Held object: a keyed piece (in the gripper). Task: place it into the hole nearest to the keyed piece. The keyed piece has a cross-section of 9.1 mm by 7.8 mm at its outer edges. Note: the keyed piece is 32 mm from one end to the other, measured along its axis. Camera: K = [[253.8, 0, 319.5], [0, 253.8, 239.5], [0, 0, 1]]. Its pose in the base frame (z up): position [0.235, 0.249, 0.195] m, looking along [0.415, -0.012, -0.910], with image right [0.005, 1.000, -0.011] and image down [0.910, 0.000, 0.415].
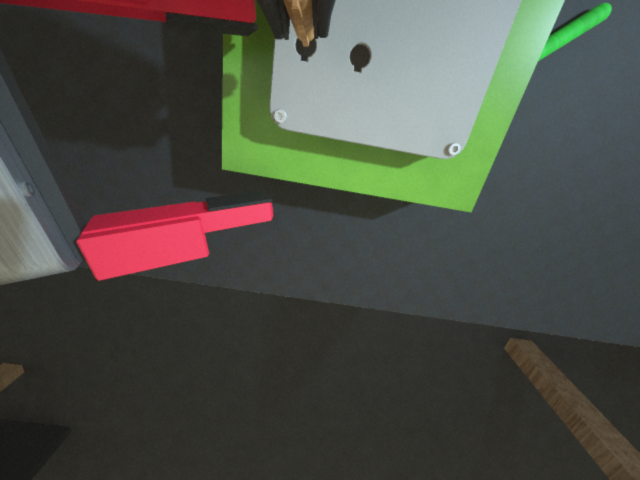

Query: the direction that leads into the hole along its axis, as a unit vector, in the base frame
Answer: [0.00, 0.00, -1.00]
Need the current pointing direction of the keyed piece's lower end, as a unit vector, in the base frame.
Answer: [0.02, 0.03, -1.00]
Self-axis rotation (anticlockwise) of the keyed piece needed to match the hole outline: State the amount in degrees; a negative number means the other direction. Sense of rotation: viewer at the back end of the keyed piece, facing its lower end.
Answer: -11
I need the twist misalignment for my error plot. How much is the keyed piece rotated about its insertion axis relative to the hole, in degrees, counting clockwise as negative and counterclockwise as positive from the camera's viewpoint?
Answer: 11°
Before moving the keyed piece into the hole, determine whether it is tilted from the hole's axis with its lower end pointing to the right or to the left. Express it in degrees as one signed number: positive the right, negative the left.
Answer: 2
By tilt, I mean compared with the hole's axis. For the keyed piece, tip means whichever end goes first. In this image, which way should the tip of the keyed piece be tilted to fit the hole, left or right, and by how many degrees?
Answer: Left, 2 degrees
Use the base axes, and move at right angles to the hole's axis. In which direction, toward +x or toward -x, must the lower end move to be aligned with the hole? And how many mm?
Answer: +x, 0.8 mm
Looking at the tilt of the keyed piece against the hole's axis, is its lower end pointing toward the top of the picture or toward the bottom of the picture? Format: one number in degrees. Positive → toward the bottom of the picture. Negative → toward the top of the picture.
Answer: 1
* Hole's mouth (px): (305, 44)
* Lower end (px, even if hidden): (305, 29)
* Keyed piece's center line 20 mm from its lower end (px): (299, 4)
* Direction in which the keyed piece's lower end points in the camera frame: [0.04, -0.40, 0.92]
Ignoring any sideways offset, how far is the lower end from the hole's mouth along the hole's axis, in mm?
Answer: Can't tell exactly when looking along the axis: roughly 5 to 20 mm. A side view would settle it.
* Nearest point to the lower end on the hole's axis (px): (302, 32)
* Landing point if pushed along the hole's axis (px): (308, 42)
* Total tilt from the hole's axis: 2°
